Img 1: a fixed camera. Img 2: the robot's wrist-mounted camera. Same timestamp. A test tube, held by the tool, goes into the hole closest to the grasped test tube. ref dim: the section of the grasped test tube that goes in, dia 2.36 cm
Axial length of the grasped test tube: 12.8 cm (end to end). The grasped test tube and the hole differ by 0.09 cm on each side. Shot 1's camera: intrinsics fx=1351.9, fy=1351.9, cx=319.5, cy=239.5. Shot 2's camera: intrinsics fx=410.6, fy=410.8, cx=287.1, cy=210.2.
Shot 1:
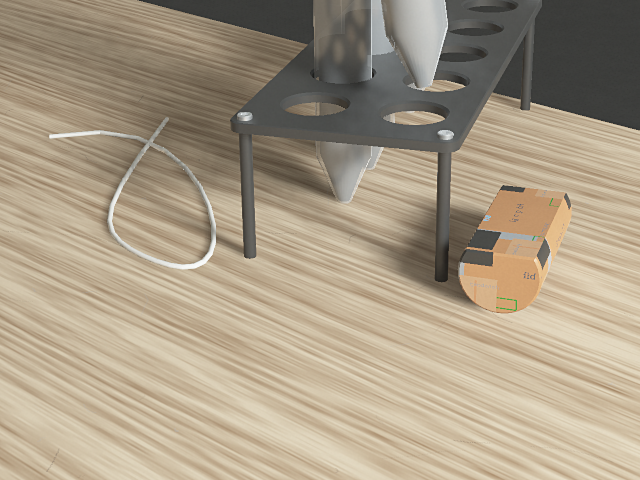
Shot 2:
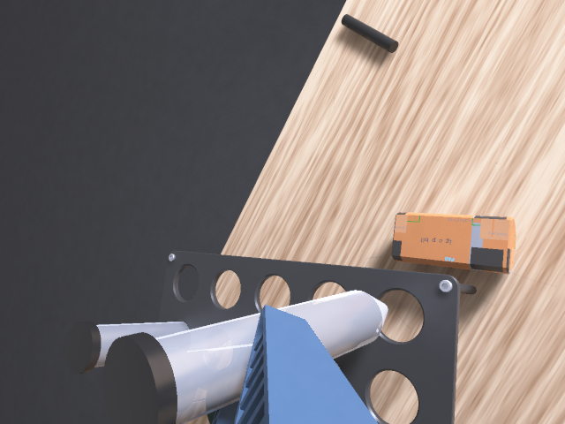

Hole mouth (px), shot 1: (413, 112)
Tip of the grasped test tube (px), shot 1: (423, 86)
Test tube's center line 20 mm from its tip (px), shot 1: (417, 33)
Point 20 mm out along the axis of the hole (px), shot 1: (414, 61)
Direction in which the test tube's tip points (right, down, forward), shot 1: [0.15, 0.95, 0.27]
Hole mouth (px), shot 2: (397, 315)
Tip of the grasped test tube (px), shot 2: (382, 309)
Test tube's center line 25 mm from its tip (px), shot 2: (354, 318)
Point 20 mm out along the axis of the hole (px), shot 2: (381, 316)
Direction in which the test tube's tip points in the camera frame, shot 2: [0.67, 0.01, 0.74]
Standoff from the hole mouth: 9.3 mm
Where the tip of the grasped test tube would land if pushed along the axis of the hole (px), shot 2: (389, 309)
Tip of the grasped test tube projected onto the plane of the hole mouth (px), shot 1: (423, 109)

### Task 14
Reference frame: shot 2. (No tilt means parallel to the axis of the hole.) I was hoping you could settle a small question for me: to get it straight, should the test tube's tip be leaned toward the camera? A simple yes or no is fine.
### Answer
No

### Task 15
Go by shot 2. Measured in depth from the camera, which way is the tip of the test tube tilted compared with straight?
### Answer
Toward the camera

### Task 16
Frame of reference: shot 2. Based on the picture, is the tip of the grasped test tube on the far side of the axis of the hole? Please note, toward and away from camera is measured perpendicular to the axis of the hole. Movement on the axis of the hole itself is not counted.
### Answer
Yes

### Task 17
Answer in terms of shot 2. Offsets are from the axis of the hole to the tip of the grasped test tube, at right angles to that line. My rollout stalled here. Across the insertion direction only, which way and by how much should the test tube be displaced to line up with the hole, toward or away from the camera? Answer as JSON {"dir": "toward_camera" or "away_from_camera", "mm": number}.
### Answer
{"dir": "toward_camera", "mm": 3.4}

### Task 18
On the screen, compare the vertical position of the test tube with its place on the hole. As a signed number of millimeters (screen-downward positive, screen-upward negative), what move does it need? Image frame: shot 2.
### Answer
+3.4 mm

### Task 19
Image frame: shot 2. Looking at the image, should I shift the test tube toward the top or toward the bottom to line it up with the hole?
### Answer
Shift it toward the bottom of the image.

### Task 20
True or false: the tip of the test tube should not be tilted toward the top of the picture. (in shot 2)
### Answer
True

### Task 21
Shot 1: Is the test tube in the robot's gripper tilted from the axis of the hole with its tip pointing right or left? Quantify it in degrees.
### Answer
8° right

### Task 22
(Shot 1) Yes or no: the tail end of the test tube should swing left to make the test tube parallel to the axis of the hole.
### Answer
No
